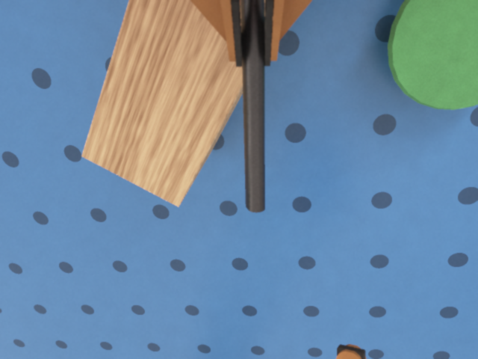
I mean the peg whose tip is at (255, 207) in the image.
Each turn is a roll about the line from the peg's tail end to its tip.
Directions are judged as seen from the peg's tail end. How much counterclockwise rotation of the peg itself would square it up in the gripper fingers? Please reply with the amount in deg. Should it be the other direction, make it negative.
-19.3
